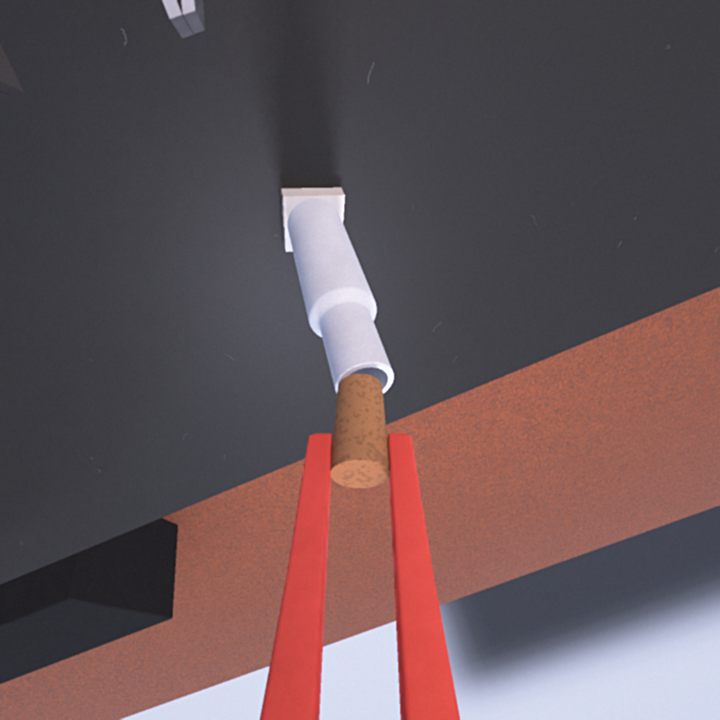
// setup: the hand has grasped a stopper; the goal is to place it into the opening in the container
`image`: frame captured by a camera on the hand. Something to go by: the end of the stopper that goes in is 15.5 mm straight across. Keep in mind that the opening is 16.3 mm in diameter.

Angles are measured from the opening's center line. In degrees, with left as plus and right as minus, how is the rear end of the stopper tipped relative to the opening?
+13°
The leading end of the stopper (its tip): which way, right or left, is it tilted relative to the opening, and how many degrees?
Right, 13°
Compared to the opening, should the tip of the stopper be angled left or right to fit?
Left.
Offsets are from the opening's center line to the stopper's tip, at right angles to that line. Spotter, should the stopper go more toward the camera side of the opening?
No
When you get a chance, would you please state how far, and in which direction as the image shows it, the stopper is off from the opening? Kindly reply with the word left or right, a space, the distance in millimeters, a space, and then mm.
left 2 mm
